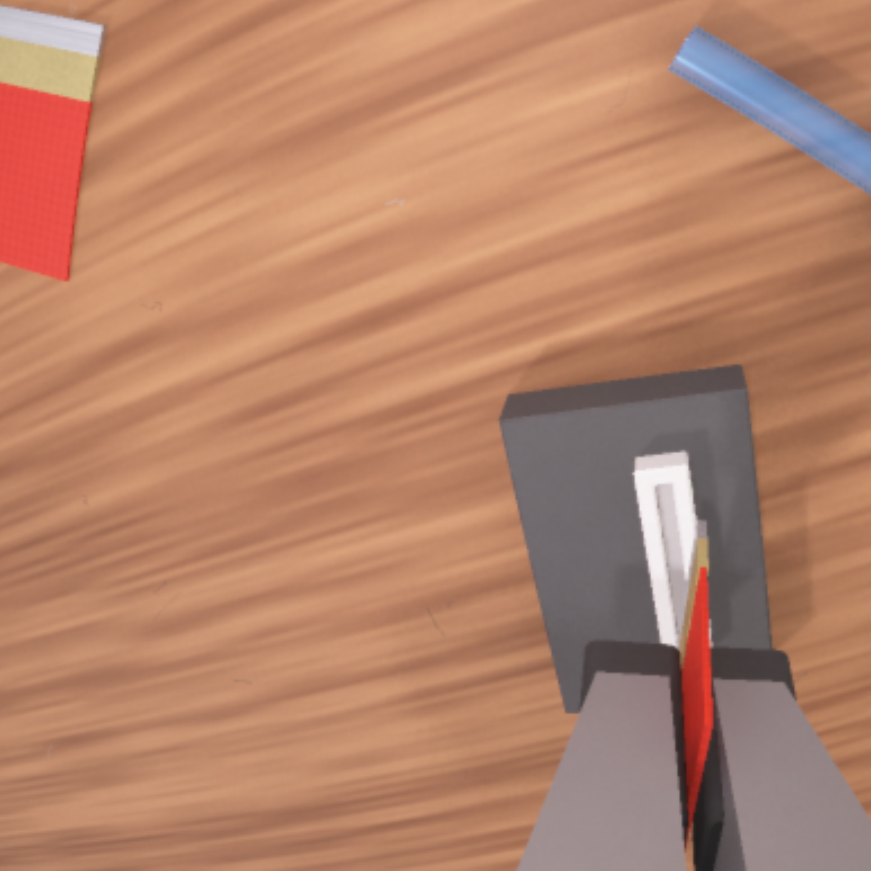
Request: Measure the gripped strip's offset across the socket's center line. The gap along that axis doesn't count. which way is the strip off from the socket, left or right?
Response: right

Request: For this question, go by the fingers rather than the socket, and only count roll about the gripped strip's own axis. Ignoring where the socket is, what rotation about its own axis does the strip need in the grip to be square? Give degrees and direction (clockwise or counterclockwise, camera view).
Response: 2.0° counterclockwise

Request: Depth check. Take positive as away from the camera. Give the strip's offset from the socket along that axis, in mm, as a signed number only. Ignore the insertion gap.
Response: +2

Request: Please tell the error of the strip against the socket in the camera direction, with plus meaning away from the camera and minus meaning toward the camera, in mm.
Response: +2 mm

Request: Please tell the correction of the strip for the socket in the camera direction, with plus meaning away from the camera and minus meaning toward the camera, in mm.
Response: -2 mm

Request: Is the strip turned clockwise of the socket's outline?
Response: Yes.

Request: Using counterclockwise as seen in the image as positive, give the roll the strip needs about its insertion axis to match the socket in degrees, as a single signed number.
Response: 14.7

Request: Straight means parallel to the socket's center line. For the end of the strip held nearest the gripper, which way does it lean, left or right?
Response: left

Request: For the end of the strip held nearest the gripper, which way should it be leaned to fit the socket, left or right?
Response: right

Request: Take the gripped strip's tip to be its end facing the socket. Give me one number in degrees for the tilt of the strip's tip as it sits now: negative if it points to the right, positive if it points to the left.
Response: -1.7°
